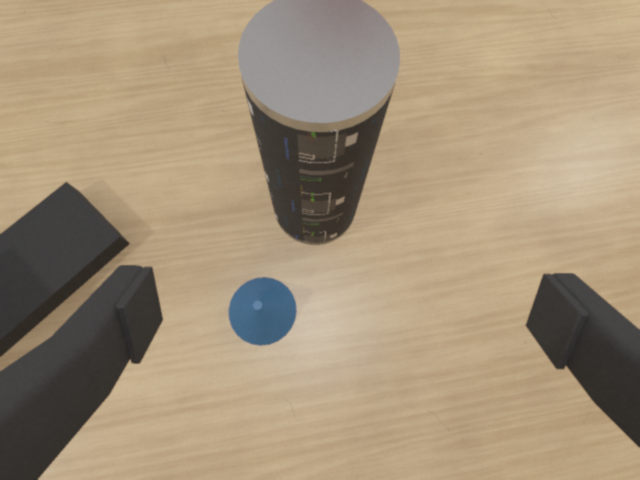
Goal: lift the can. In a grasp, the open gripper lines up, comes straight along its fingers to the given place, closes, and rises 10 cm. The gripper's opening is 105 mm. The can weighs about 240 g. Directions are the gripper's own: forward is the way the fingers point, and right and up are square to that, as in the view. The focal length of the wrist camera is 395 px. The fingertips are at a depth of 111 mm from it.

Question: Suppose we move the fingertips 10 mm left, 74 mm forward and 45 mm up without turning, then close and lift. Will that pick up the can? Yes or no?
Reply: Yes

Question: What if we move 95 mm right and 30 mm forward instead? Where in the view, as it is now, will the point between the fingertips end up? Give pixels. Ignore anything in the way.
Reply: [611, 249]

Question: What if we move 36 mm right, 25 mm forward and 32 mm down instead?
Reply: [432, 327]
